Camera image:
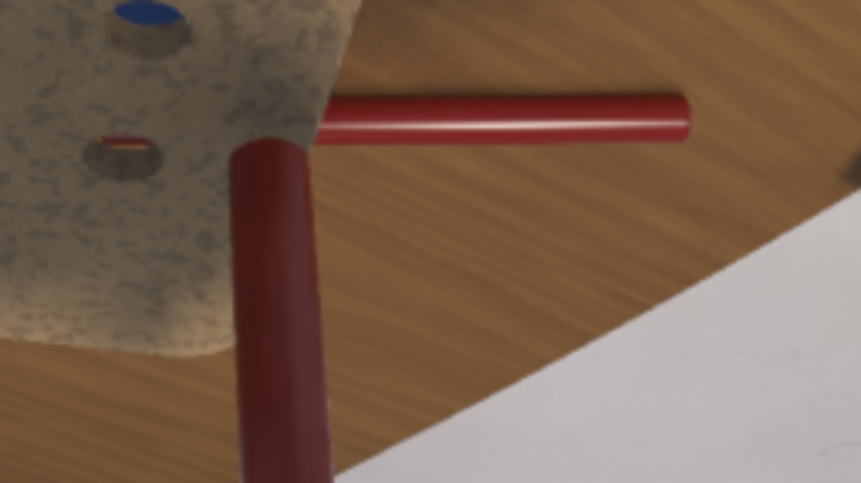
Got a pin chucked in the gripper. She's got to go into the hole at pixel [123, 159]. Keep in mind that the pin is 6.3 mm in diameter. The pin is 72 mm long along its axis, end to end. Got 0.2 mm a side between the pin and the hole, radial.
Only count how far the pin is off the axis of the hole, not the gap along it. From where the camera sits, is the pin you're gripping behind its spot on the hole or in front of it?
In front
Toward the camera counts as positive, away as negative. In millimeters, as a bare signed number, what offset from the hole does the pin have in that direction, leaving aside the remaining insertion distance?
6.1
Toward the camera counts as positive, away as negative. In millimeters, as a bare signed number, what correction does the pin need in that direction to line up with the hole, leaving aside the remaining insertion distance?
-6.1
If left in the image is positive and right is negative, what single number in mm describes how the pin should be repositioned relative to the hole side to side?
+11.3 mm
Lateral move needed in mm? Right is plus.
-11.3 mm
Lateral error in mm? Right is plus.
11.3 mm
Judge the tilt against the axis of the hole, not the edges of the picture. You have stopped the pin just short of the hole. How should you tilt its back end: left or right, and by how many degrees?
Left, 3.2°
